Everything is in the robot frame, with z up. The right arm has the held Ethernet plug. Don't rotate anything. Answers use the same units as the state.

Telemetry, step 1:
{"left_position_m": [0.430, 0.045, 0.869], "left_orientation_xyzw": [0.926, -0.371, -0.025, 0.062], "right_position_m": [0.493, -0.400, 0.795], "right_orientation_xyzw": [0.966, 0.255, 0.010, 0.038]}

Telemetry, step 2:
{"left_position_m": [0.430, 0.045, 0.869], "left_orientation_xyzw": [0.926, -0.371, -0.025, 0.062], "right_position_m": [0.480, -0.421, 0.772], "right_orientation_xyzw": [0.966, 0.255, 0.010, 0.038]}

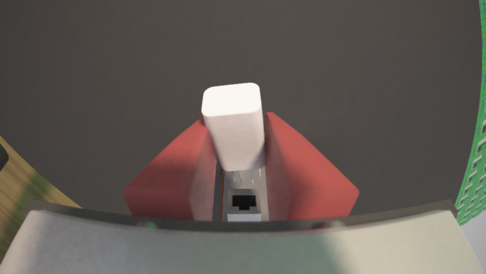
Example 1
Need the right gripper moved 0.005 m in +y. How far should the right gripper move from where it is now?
[0.000, 0.005, 0.000]

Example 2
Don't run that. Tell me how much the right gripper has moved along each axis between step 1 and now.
[-0.013, -0.021, -0.023]
